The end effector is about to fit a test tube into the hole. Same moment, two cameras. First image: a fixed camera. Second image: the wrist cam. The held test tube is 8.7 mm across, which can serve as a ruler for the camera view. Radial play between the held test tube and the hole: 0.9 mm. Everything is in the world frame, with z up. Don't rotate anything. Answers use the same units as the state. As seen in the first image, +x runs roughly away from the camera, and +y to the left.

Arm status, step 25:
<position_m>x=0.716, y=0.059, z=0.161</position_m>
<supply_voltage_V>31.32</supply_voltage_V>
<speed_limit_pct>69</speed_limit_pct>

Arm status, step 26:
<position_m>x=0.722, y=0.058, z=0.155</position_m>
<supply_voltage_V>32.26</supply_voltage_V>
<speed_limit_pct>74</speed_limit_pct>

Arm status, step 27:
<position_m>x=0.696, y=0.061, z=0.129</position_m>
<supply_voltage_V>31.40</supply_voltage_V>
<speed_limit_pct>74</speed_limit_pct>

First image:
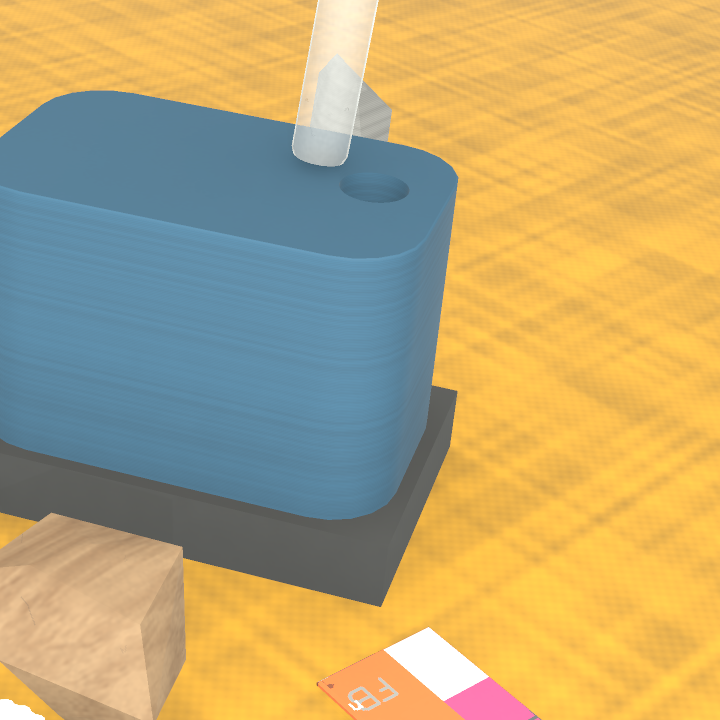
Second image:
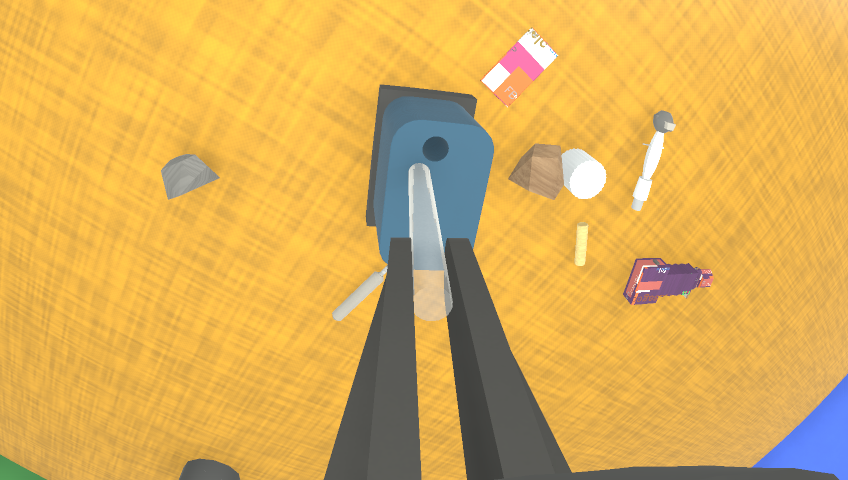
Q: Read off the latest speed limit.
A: 74%
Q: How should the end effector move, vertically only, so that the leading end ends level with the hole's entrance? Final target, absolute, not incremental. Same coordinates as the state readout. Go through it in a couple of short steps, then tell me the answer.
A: Now at x=0.696, y=0.061, z=0.129
Move by x=0.000, y=0.000, z=-0.001
x: 0.696 + 0.000 = 0.696
y: 0.061 + 0.000 = 0.061
z: 0.129 - 0.001 = 0.128
Final answer: x=0.696, y=0.061, z=0.128
